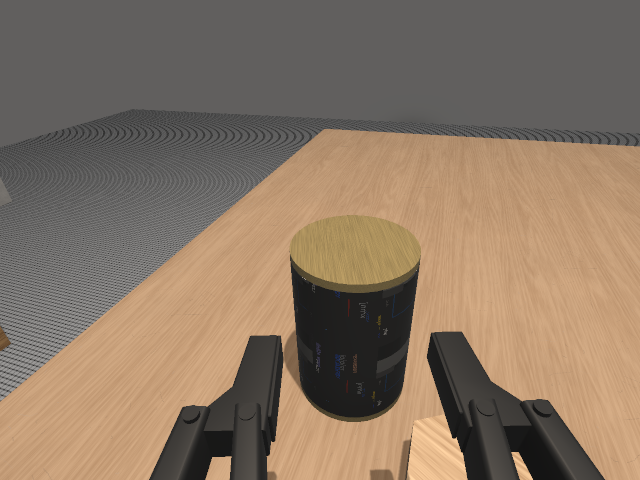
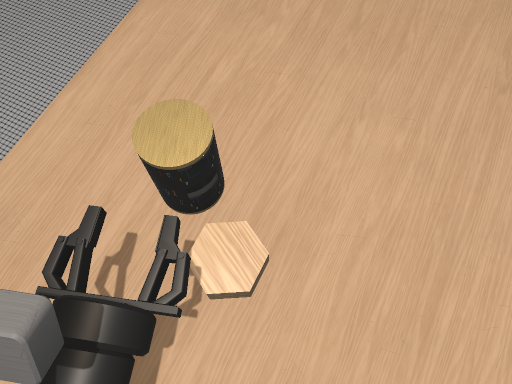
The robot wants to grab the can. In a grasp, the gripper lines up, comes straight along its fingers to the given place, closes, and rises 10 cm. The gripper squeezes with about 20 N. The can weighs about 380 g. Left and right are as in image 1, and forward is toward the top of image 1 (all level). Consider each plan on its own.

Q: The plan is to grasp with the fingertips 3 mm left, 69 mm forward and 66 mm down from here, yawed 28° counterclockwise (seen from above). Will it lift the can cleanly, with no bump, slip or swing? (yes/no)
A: no

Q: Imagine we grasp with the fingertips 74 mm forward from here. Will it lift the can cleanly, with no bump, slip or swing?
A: No.

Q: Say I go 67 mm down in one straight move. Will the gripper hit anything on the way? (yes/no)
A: no

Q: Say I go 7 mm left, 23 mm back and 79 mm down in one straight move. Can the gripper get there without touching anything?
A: Yes

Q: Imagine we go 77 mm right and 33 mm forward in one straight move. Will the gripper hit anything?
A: No.
